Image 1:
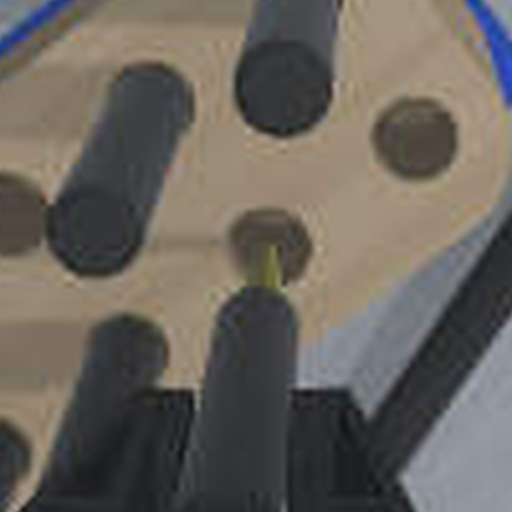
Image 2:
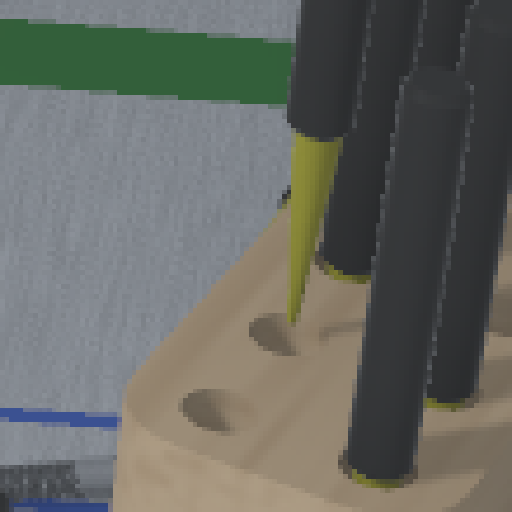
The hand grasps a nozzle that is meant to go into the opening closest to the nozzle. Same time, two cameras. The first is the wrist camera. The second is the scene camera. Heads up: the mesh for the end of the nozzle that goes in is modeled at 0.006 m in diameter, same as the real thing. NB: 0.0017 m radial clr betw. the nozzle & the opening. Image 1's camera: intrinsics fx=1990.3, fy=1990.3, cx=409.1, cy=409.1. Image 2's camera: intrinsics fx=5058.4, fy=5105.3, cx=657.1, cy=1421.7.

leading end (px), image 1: (269, 247)
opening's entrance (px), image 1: (268, 248)
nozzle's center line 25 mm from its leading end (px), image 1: (258, 323)
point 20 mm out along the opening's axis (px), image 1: (259, 306)
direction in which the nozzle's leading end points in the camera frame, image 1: [-0.02, -0.36, 0.93]
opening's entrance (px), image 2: (288, 334)
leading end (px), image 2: (291, 322)
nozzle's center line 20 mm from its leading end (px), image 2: (313, 170)
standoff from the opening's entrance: 2.2 mm
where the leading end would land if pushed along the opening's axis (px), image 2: (289, 338)
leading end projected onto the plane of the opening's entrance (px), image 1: (270, 242)

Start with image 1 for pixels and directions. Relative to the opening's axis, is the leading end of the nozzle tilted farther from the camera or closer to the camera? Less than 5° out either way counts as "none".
none
